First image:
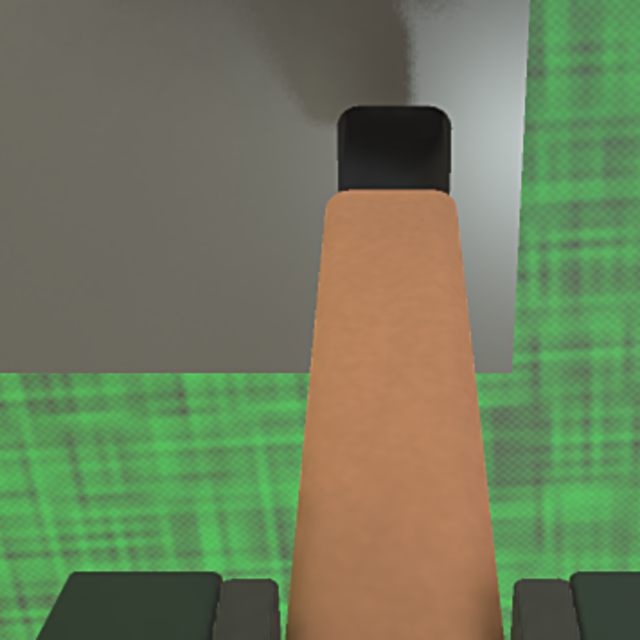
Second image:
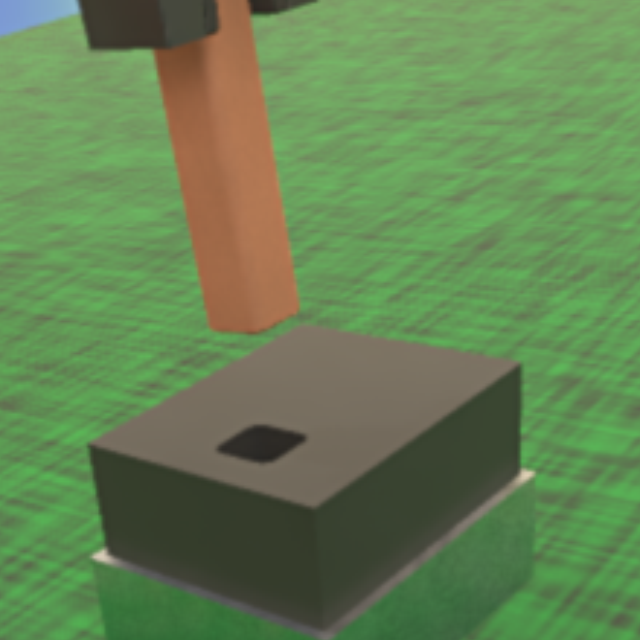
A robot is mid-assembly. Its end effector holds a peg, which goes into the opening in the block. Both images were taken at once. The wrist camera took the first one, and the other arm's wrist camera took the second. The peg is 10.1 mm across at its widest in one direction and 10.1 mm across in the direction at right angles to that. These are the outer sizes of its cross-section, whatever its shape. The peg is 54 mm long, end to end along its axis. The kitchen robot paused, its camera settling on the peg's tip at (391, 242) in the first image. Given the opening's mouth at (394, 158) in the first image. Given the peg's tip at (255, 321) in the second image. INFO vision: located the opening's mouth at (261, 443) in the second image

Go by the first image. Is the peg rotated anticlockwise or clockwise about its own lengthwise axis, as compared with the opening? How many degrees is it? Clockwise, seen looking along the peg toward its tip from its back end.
0°
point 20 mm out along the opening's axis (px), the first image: (393, 261)

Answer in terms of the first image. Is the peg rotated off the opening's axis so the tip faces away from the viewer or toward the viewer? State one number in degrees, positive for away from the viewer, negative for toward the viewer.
-6

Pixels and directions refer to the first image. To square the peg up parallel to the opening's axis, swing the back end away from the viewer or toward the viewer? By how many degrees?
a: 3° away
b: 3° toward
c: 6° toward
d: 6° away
c
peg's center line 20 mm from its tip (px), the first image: (392, 424)
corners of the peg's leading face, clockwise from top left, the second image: (209, 331), (250, 309), (301, 311), (259, 334)

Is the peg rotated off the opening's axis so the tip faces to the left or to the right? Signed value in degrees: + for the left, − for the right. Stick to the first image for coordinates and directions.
0

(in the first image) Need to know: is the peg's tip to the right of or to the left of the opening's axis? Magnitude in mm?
0.2 mm left
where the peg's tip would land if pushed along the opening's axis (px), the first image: (392, 150)
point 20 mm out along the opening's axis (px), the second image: (248, 311)

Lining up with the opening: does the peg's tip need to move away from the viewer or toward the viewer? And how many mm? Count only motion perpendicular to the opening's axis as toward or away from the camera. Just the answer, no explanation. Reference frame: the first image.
0.9 mm away

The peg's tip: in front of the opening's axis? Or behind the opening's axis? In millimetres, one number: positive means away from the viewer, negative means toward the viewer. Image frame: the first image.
-0.9
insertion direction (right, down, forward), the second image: [0.13, 0.84, 0.52]
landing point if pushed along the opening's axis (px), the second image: (266, 444)

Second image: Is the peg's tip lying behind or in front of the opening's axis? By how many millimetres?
0.4 mm in front

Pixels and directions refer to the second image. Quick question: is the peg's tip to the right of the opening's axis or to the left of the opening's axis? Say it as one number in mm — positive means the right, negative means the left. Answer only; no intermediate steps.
0.8
